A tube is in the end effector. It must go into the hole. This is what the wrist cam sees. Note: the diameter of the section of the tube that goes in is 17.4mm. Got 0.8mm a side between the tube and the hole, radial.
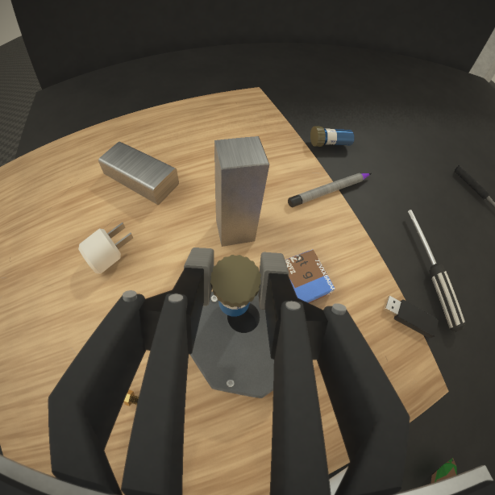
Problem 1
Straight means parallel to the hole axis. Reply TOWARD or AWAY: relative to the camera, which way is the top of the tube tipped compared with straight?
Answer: TOWARD
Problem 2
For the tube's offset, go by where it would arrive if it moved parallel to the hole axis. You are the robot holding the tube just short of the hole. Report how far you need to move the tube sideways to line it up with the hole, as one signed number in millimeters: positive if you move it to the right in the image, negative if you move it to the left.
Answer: +6.7 mm
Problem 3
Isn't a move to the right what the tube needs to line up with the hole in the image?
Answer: Yes
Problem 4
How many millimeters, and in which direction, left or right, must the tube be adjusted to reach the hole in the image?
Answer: 6.7 mm, right
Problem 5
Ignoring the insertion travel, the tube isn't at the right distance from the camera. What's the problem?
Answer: It's too far from the camera.
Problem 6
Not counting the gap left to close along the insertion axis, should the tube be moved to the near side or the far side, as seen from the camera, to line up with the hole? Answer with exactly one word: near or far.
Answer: near
